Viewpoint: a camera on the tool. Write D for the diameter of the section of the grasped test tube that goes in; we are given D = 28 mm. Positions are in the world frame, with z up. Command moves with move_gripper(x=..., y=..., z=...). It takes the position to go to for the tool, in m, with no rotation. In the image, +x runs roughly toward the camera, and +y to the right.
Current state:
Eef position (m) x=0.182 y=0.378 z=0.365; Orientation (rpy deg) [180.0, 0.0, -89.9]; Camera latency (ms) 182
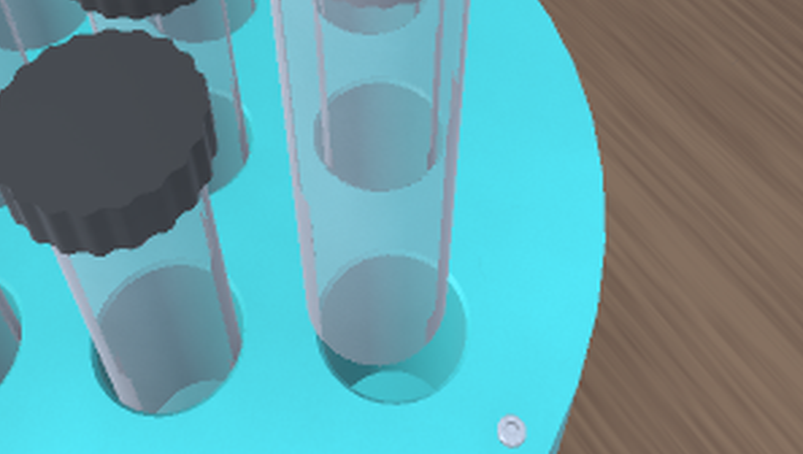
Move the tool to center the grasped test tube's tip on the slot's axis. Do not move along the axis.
move_gripper(x=0.182, y=0.381, z=0.365)

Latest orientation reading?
[180.0, 0.0, -89.9]
